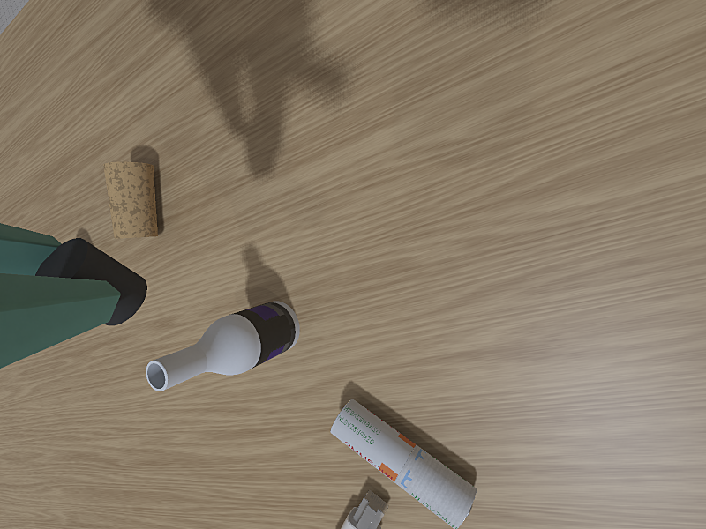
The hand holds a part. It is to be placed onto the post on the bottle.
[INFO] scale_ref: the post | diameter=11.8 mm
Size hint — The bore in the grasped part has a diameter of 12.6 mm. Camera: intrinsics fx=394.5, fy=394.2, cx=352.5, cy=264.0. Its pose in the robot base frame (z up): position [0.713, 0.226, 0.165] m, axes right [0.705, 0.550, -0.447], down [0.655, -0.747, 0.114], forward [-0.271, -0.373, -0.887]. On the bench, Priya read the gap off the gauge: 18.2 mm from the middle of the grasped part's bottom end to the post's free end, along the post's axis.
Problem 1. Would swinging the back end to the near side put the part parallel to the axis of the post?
no
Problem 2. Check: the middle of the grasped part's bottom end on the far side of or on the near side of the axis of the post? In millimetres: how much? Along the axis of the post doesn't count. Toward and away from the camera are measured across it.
23.3 mm to the near side
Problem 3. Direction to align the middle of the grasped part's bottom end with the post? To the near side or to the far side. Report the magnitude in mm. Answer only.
23.3 mm to the far side
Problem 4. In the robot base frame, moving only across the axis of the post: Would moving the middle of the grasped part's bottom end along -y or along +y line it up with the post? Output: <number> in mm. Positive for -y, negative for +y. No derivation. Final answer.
34.2
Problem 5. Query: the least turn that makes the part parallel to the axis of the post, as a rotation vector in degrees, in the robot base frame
[31, 22, 0]
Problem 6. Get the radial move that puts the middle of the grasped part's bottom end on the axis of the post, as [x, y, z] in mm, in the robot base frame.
[10.3, -34.2, 0.0]
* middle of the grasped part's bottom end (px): (124, 300)
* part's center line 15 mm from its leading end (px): (80, 276)
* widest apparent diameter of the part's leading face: 60 px
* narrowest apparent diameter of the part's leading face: 33 px
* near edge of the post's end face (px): (166, 373)
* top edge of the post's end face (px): (151, 360)
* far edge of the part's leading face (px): (103, 304)
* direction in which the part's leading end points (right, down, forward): [0.33, 0.51, 0.79]
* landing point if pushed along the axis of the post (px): (175, 290)
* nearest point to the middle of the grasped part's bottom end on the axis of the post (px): (106, 396)
